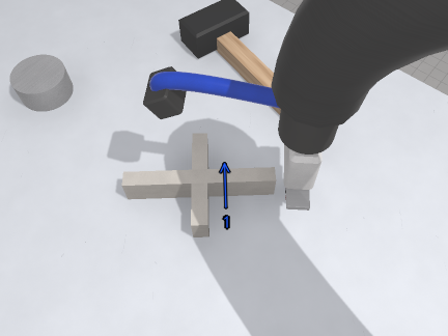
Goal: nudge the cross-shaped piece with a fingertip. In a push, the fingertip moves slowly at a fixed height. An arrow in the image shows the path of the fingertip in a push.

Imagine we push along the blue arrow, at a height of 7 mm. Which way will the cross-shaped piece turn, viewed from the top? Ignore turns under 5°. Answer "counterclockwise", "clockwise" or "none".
counterclockwise
